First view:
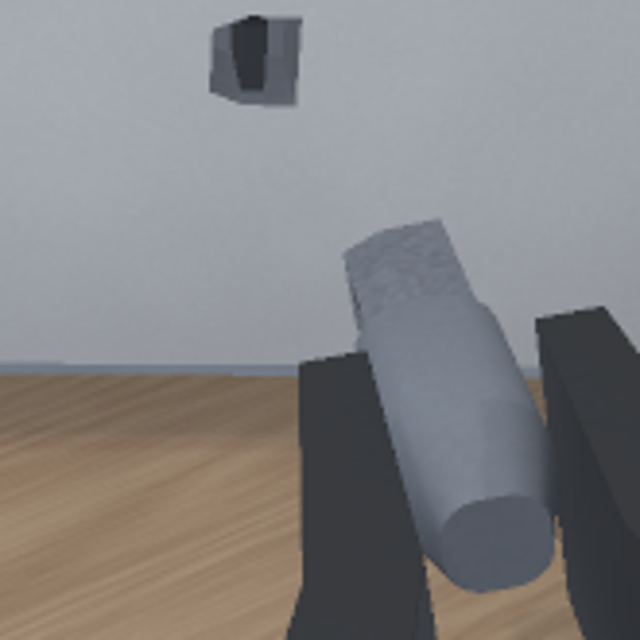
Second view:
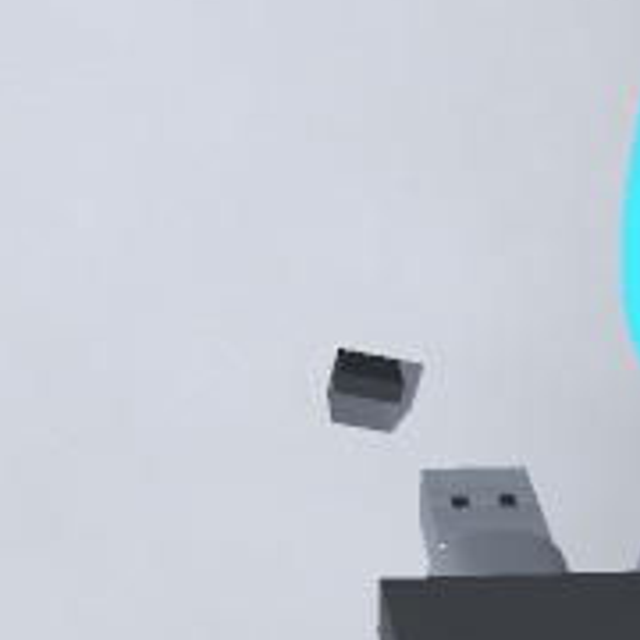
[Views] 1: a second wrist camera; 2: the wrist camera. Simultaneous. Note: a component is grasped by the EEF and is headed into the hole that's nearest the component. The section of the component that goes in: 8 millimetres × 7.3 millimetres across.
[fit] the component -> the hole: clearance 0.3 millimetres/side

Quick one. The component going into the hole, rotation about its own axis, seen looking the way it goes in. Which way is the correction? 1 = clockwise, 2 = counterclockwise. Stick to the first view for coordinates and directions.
1
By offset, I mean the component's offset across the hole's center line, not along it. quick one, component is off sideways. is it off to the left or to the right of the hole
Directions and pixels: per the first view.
to the right
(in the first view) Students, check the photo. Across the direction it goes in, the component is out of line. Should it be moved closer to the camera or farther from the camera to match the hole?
Closer
